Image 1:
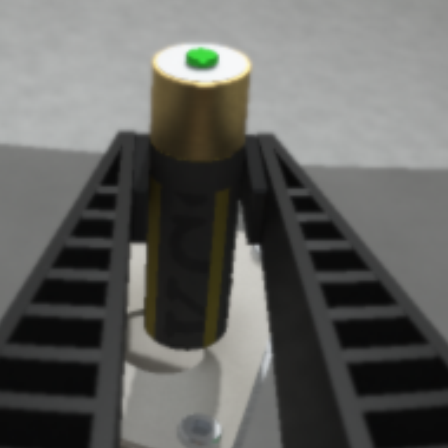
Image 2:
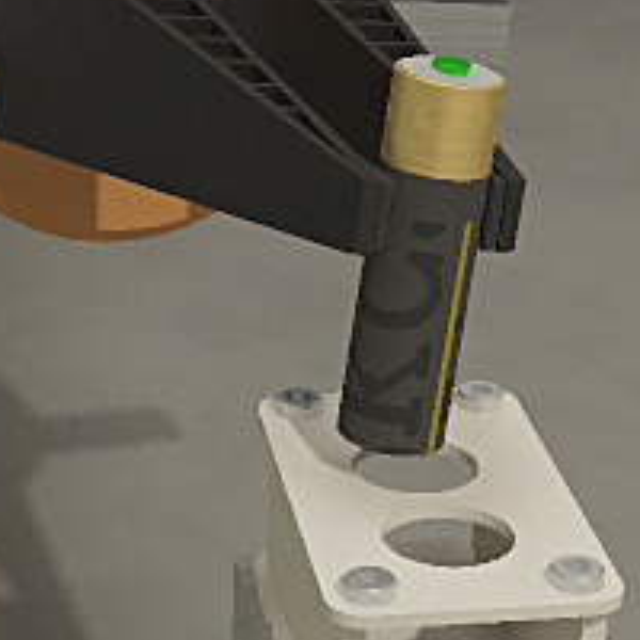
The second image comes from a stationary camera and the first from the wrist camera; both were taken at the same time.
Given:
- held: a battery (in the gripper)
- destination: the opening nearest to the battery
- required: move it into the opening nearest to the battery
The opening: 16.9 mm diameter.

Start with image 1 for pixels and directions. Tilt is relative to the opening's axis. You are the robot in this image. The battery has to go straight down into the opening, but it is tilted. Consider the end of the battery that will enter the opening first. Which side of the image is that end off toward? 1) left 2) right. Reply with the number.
2
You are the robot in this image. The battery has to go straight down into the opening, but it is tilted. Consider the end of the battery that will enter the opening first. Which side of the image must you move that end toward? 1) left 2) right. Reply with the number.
1
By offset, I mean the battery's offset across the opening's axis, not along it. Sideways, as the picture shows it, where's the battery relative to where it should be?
Too far right
